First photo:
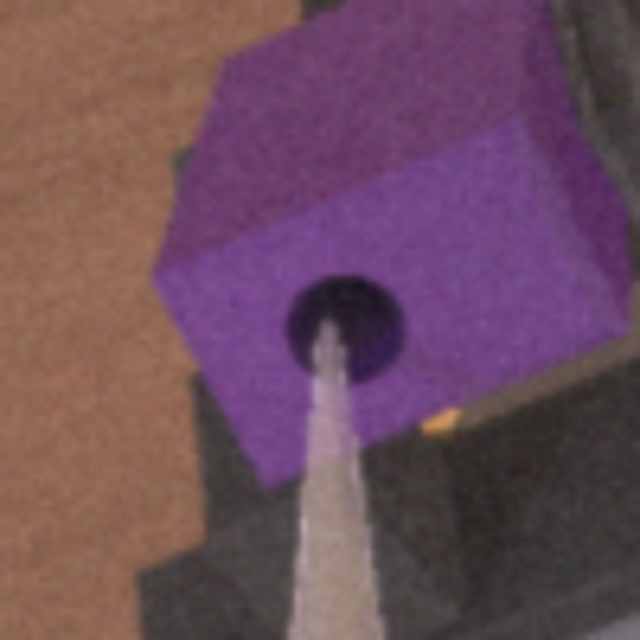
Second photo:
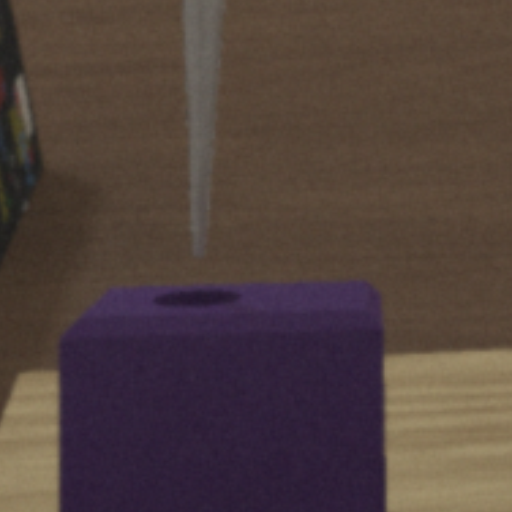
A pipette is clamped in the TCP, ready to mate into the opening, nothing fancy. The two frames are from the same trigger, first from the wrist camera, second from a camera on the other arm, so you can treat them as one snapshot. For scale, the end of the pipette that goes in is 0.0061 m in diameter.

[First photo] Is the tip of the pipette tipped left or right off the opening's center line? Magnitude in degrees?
Left, 6.2°
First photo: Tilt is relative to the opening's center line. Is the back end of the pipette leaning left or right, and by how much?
Right, 6.2°
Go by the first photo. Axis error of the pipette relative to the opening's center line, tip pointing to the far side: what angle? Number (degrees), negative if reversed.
-4.8
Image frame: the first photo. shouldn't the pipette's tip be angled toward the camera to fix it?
no
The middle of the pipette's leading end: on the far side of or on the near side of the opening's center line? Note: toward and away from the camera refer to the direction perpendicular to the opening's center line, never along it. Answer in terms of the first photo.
Near side
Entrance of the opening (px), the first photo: (346, 330)
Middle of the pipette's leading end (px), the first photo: (329, 330)
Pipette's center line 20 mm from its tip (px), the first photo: (333, 504)
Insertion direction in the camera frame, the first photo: [-0.03, -0.28, 0.96]
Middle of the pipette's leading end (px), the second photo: (198, 255)
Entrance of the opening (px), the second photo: (197, 298)
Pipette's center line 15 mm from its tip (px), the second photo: (201, 94)
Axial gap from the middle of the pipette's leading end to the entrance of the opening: 4 mm
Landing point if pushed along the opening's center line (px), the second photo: (199, 294)
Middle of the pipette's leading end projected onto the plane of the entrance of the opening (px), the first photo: (333, 307)
